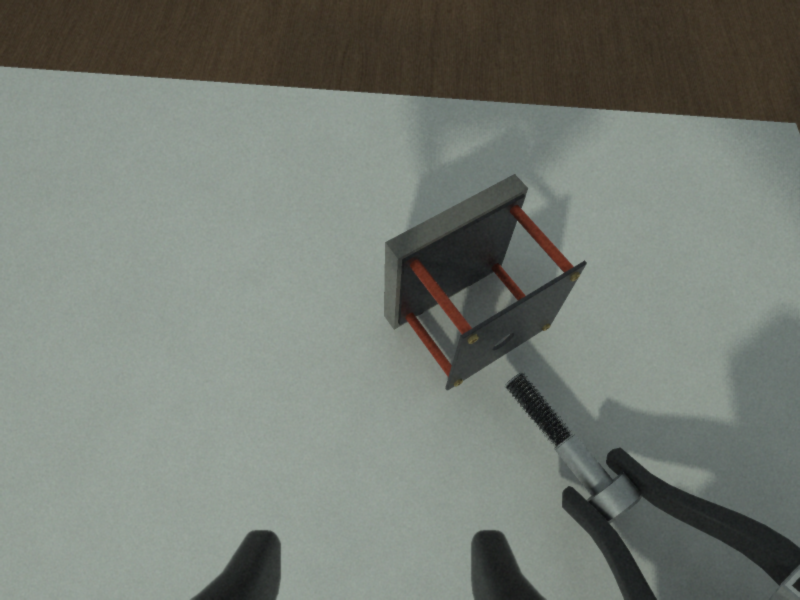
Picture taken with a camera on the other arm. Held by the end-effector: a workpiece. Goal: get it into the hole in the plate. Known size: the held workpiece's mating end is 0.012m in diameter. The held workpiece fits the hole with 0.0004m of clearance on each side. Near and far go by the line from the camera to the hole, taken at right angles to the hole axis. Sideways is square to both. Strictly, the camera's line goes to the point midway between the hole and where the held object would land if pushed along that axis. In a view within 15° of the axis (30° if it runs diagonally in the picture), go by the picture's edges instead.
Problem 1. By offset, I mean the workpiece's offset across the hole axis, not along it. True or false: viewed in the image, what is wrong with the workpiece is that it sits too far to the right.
False

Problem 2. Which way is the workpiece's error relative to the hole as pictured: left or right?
Left

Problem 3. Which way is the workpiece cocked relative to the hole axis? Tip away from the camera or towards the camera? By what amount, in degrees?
towards, 1°

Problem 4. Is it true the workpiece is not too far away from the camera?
No

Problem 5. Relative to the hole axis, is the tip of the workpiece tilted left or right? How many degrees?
left, 1°
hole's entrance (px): (503, 341)
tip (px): (513, 379)
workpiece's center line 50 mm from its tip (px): (586, 468)
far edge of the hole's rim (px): (505, 344)
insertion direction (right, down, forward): [-0.55, -0.75, 0.38]
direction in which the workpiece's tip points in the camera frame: [-0.57, -0.74, 0.36]
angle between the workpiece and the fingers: 20°
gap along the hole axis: 15.6 mm
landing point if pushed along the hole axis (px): (493, 353)
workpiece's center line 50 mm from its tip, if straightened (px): (584, 469)
